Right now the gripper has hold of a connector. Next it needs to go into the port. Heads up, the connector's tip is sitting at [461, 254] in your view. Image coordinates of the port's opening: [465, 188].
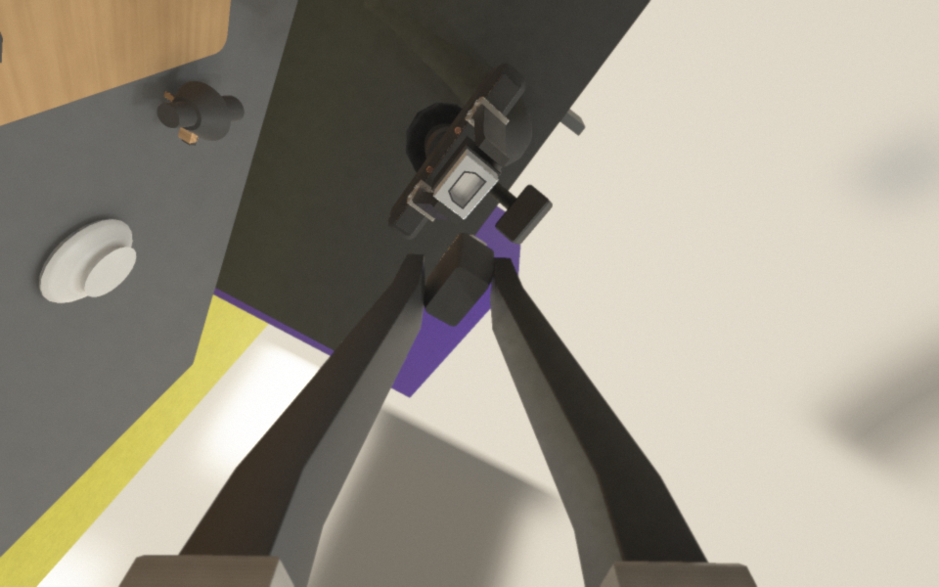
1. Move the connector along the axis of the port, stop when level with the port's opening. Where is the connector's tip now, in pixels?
[465, 185]
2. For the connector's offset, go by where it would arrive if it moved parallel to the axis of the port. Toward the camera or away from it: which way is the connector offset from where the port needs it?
Toward
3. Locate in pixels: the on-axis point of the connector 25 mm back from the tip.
[456, 294]
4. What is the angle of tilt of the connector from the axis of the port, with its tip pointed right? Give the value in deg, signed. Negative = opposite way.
1.5
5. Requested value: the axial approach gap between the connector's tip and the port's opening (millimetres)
70 mm
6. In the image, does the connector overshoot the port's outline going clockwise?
No.
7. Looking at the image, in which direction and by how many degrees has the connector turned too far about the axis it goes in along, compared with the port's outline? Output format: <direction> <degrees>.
counterclockwise 5.1
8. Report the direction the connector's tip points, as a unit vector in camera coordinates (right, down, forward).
[0.04, -0.55, 0.84]
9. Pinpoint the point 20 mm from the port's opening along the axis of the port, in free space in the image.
[464, 204]
